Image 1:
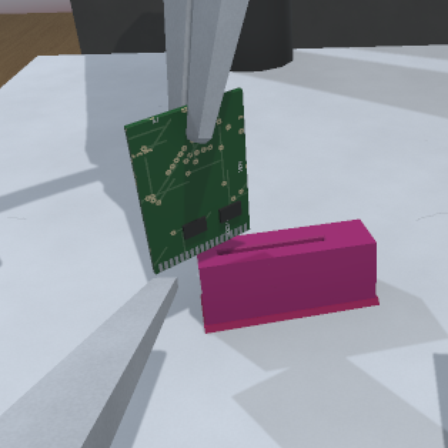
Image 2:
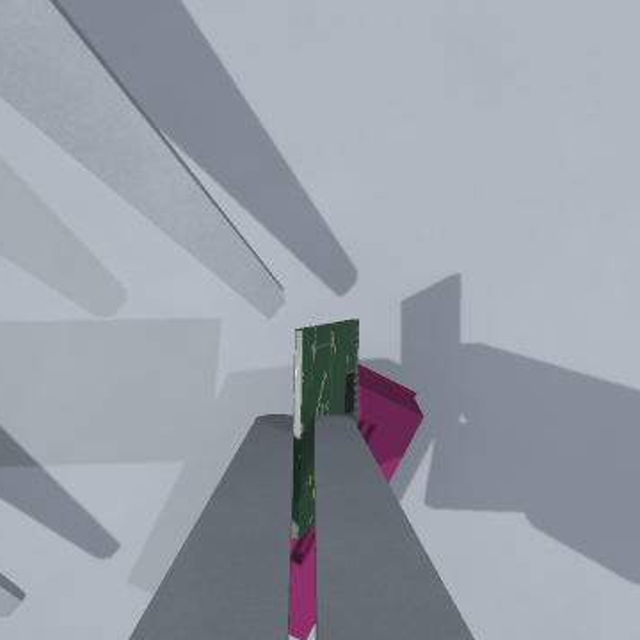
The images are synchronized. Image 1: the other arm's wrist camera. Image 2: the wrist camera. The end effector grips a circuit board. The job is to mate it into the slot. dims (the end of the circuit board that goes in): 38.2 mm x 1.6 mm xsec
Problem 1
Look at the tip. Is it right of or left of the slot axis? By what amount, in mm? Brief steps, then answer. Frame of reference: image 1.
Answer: Tip at (203, 250), slot at (272, 245)
Gap along the axis ≈ 5.1 mm
Pushed straight in, it lands at (205, 262)
Its miss has a component of 68.2 px left
Scale that way ≈ 2.76 px/mm
Offset = 68.2 / 2.76 = 24.7 mm
So: left, 24.7 mm
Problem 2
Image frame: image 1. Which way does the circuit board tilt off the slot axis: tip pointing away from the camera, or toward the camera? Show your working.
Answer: If it were straight, the circuit board would be seen about 62° from end-on
It's seen about 47° from end-on
Its rear end leans 62 - 47 = 15° toward the camera, so its tip points away from the camera
So: away
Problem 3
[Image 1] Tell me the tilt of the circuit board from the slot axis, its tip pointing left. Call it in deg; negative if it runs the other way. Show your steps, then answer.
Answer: Tip at (203, 250)
50 mm back along its center line: (188, 128)
If it were straight, that would be at (185, 111)
The difference has a component of 3.7 px right
At about 3.31 px/mm, that's 3.7 / 3.31 = 1.1 mm
Its rear end leans asin(1.1 / 50) = 1° that way, so its tip points left
So: 1
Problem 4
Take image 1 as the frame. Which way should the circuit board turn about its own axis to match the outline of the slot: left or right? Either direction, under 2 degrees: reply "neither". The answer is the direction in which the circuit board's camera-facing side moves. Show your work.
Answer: Across its tip, its midline runs from (154, 273) to (248, 228)
Matched to the slot, that would run from (148, 257) to (257, 243)
So it's rolled about 26° right
So: left
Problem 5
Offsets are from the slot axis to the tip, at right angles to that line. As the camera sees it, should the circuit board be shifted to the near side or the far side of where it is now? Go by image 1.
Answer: the far side
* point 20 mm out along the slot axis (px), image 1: (268, 196)
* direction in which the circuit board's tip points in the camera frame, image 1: [-0.03, 0.76, 0.65]
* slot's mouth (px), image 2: (330, 494)
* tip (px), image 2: (354, 399)
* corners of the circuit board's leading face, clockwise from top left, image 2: (352, 319), (359, 319), (355, 478), (349, 478)
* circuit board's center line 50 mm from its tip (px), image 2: (306, 429)
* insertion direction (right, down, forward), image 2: [0.02, -0.15, 0.99]
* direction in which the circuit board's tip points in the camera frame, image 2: [0.25, -0.04, 0.97]
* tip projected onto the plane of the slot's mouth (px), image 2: (353, 394)
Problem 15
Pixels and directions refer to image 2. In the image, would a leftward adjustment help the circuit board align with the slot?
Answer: Yes
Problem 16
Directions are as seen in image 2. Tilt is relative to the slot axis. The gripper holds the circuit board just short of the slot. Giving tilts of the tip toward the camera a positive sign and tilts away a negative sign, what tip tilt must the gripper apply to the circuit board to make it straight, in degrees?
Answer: +8°
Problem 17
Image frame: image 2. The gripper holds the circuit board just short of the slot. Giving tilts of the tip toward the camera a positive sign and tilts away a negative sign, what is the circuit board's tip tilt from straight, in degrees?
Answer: -8°
